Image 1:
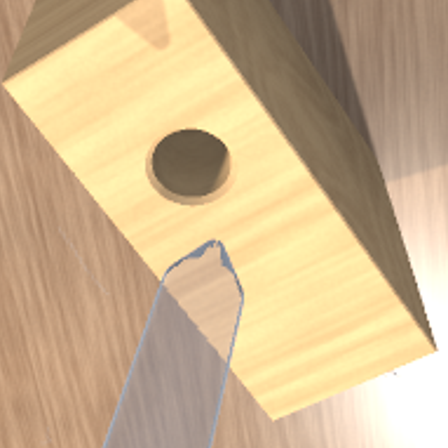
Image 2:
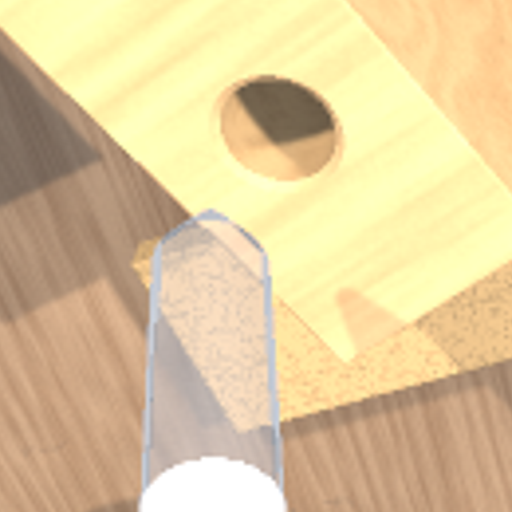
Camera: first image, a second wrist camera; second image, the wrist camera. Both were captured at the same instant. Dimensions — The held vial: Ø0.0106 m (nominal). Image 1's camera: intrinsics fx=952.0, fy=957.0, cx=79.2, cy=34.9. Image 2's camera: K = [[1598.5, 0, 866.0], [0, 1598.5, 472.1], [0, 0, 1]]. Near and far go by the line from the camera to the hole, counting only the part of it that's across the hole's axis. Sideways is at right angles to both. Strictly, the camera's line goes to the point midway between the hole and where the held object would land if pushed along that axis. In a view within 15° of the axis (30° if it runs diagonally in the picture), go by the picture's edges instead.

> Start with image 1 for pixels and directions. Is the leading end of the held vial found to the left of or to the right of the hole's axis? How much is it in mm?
right, 3.4 mm

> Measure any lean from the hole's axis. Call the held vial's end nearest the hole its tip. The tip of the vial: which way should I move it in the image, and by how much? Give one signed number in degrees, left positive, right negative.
11°

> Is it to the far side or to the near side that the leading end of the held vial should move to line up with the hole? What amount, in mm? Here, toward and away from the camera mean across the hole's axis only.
near side, 0.4 mm
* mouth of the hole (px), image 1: [191, 166]
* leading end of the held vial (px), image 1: [215, 247]
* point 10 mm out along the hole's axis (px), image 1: [190, 204]
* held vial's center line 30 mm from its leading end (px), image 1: [167, 414]
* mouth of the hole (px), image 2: [277, 135]
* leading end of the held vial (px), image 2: [211, 220]
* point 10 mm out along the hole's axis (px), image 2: [262, 178]
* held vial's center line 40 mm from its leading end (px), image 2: [213, 457]
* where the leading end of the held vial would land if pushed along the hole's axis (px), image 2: [245, 133]
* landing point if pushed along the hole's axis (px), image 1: [213, 169]

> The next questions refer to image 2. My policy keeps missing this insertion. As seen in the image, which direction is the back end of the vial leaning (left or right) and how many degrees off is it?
Right, 9 degrees
